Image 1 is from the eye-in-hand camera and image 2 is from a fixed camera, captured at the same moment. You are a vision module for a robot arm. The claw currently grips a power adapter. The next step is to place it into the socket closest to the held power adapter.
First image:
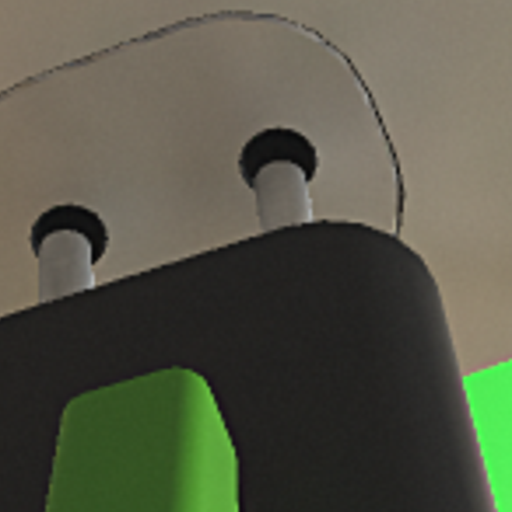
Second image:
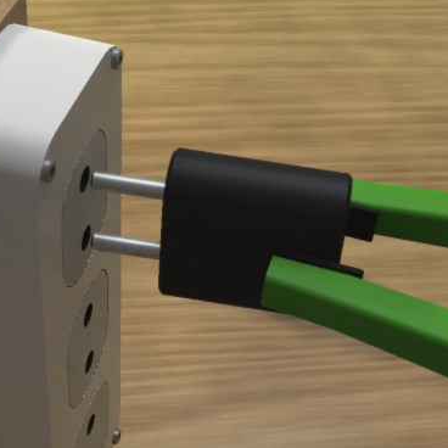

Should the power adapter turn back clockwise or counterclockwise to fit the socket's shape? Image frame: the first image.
counterclockwise

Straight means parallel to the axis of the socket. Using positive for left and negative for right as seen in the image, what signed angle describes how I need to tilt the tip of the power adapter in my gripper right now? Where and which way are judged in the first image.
-2°

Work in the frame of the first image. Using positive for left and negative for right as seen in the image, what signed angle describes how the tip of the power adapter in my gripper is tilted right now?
2°

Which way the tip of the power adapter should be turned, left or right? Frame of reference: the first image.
It should be turned to the right.

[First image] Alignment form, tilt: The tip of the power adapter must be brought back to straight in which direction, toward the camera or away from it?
The tip must be brought back 6° away from the camera.

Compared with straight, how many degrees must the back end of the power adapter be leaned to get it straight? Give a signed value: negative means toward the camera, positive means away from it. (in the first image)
-6°

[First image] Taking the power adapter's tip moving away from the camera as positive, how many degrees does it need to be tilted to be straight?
6°
